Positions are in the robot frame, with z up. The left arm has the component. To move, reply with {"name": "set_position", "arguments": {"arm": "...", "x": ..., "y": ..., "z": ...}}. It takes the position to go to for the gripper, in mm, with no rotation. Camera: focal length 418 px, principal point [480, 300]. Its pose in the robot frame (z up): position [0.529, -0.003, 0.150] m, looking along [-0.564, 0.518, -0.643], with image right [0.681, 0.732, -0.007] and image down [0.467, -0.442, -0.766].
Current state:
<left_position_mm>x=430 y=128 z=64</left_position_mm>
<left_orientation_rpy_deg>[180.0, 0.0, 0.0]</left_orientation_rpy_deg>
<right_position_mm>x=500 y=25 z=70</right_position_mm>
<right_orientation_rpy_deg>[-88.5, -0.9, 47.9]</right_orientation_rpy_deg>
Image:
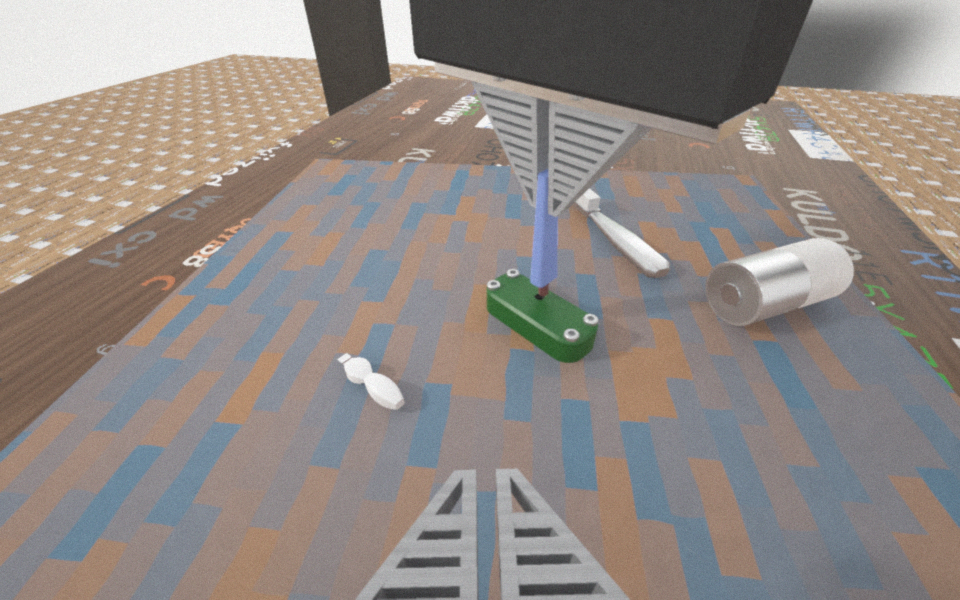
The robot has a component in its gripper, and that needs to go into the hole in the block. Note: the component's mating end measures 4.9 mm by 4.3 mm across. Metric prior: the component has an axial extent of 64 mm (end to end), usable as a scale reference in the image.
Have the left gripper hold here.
{"name": "set_position", "arguments": {"arm": "left", "x": 430, "y": 128, "z": 64}}
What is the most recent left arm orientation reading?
[180.0, 0.0, 0.0]
